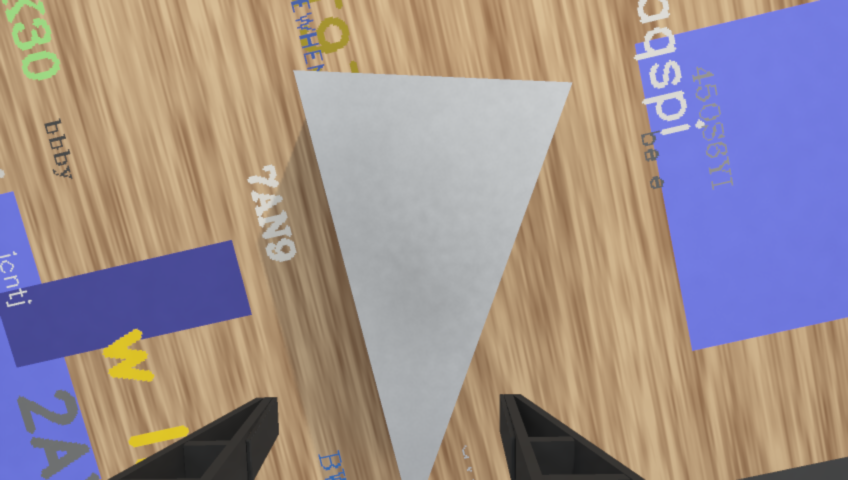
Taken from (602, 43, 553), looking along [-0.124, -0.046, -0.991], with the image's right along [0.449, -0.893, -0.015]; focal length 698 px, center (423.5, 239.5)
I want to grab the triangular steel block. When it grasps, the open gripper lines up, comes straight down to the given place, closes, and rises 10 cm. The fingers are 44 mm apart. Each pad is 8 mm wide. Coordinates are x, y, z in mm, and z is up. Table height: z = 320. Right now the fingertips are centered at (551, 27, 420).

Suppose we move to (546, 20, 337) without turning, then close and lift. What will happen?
It swings in the fingers, since they grip too far from its center of mass.

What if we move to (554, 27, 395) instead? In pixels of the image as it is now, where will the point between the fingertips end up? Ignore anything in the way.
(401, 361)

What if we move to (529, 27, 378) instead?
(362, 425)

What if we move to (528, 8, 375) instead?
(424, 456)

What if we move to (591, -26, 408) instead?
(700, 343)

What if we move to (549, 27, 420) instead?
(384, 421)

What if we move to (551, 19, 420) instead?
(425, 431)

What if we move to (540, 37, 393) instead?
(337, 395)

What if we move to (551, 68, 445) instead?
(151, 362)
